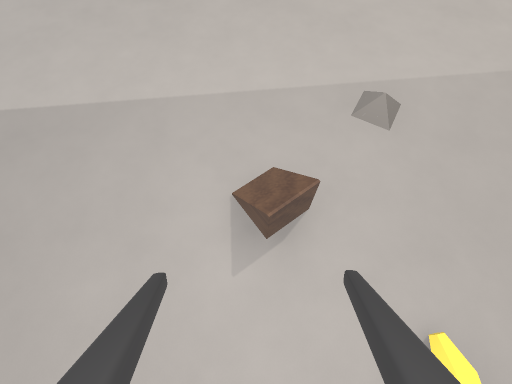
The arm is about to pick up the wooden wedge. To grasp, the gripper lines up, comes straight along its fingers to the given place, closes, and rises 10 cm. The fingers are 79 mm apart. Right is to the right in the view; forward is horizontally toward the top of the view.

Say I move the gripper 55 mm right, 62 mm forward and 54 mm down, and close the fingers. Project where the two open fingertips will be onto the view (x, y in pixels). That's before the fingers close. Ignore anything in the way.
(276, 204) and (385, 202)

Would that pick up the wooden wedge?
No
